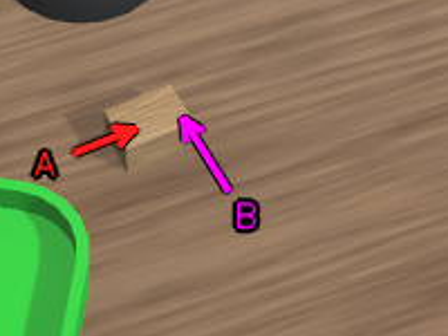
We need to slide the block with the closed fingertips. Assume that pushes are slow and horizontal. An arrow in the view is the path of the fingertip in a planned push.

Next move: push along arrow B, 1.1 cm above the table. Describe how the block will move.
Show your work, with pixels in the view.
The push goes from (227, 189) to (183, 119).
In the view, it goes mostly up.
The center of mass is at (149, 128). Projected to the push's height, it's at (149, 122).
The push's line passes right of the center of mass.
Pushing up, right of the center of mass, turns it counterclockwise.
Answer: It slides, and turns counterclockwise by about 45° (seen from above).
